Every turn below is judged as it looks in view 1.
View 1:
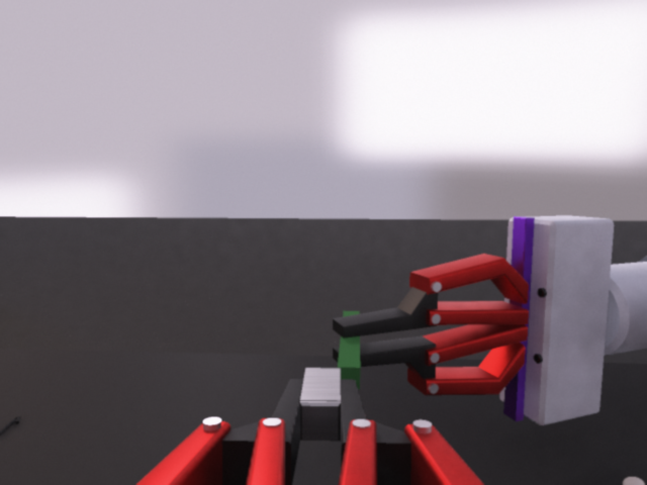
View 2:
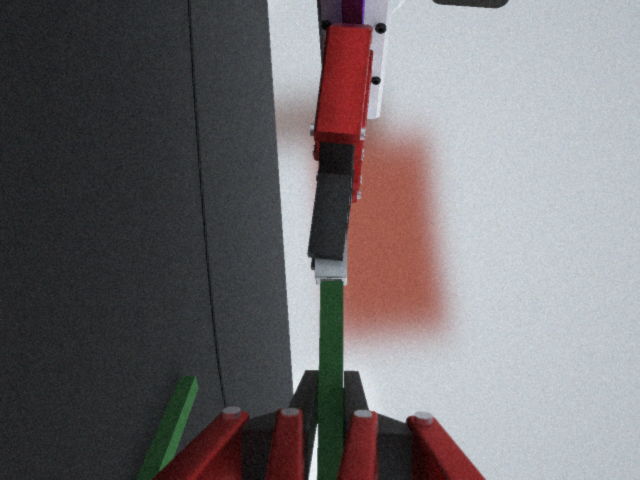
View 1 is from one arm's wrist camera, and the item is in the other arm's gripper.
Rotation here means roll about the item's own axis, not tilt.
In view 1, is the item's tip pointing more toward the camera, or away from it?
Toward
